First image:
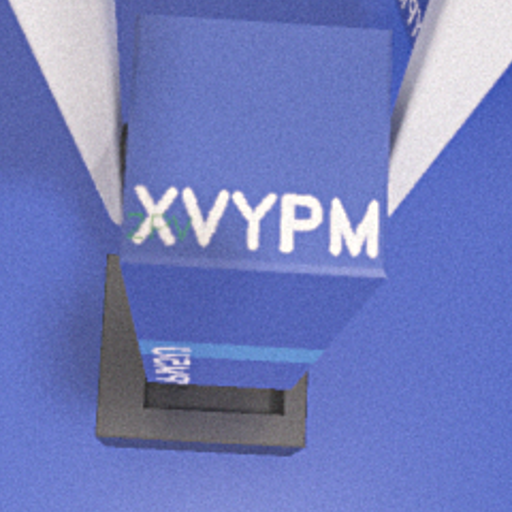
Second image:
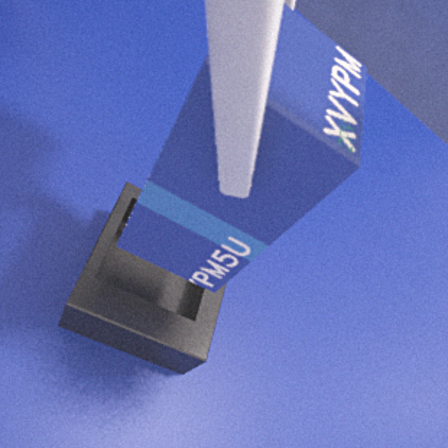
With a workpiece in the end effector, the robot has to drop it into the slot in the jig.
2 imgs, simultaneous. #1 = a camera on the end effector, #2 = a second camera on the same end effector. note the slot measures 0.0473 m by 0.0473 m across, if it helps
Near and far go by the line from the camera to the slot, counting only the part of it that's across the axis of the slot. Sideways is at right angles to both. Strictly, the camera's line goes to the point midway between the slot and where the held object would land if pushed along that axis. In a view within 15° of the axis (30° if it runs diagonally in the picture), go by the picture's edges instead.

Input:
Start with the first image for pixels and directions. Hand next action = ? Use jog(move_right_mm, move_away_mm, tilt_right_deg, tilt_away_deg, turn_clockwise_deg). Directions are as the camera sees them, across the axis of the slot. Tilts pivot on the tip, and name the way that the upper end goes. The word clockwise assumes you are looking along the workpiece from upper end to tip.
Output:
jog(0.1, -0.3, 0, 0, 0)
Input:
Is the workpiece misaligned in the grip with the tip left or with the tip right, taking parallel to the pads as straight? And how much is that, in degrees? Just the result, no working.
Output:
0°
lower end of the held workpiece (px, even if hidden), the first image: (222, 317)
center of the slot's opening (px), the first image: (217, 342)
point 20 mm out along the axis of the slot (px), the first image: (221, 322)
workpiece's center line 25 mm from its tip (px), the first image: (229, 282)
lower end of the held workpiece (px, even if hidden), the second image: (181, 230)
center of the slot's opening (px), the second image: (162, 257)
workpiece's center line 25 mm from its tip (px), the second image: (207, 195)
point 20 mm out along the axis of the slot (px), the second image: (178, 235)
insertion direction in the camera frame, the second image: [-0.44, 0.36, 0.82]
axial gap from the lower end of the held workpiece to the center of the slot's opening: 24 mm
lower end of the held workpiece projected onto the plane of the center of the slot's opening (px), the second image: (162, 257)
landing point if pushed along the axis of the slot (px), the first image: (217, 341)
